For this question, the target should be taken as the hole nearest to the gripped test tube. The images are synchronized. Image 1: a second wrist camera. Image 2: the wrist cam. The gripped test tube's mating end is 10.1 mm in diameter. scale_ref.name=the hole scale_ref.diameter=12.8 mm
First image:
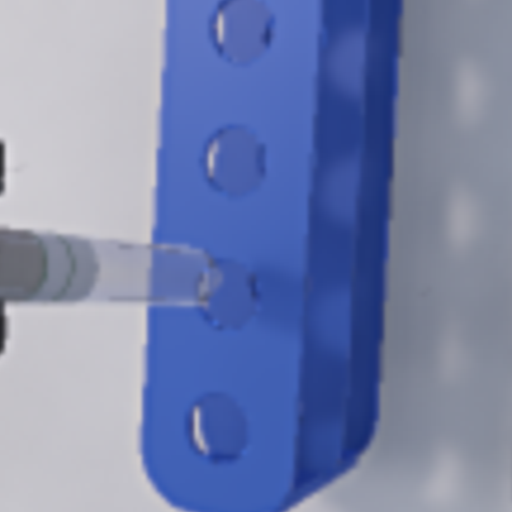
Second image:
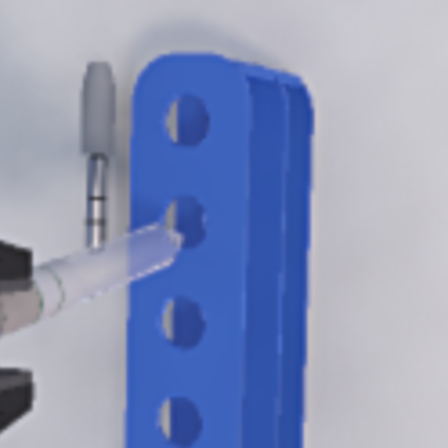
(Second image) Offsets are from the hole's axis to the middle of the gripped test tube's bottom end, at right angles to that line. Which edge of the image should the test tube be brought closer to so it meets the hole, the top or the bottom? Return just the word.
top
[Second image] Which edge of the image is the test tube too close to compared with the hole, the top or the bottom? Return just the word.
bottom
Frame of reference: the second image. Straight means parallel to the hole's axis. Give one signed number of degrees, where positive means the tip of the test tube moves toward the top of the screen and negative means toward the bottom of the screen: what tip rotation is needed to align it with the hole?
-7
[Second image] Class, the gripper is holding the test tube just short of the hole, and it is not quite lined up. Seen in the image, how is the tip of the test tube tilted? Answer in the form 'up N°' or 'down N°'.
up 7°
